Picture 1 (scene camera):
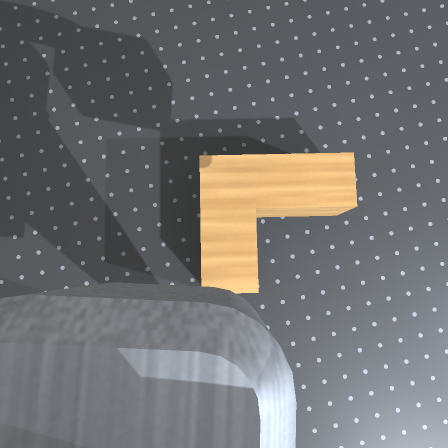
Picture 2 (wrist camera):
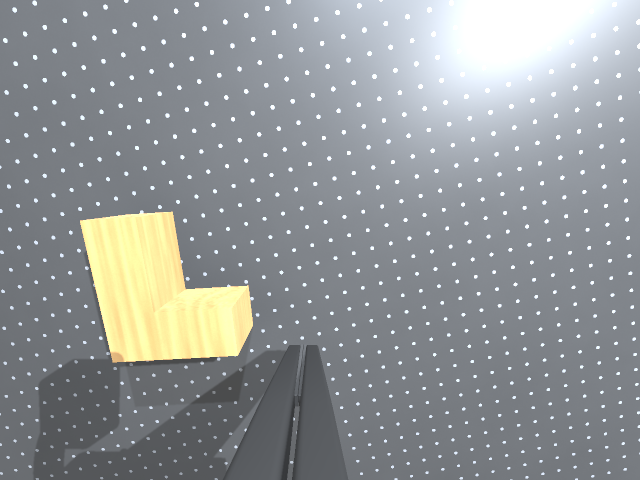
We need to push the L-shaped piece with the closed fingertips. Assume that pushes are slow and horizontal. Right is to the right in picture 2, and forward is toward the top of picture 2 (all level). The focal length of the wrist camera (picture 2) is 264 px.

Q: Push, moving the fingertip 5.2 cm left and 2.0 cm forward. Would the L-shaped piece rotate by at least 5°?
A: No
